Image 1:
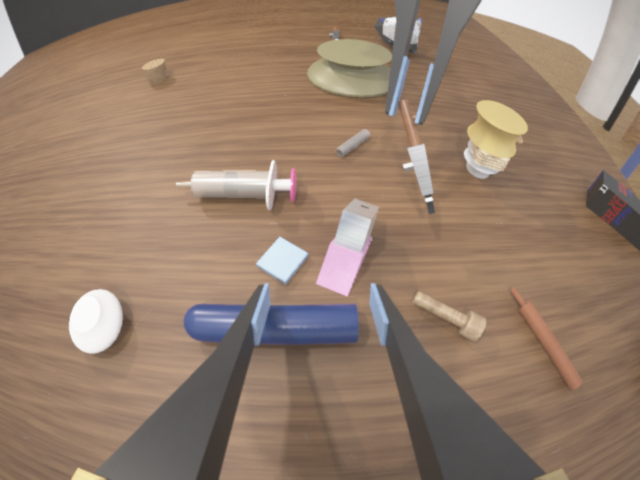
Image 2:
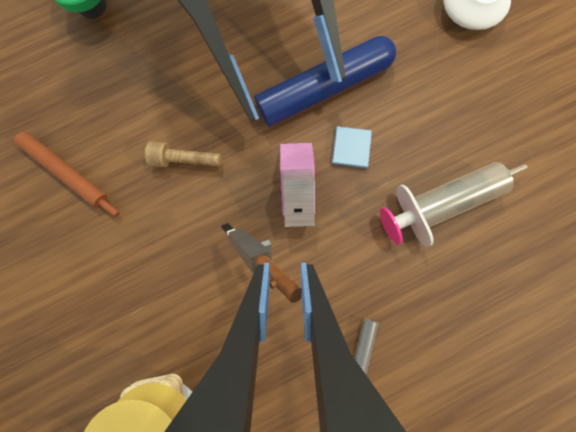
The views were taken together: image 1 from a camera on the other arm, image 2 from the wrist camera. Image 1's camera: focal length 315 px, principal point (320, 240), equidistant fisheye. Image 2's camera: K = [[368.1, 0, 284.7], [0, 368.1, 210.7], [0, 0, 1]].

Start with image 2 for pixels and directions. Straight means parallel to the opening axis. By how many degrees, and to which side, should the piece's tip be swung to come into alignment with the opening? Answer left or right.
32.8 degrees, right
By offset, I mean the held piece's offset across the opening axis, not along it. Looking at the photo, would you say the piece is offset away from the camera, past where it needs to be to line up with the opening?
Yes
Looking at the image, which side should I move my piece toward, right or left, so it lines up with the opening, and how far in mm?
Right, 37.9 mm
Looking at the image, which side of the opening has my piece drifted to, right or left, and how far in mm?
Left, 37.9 mm
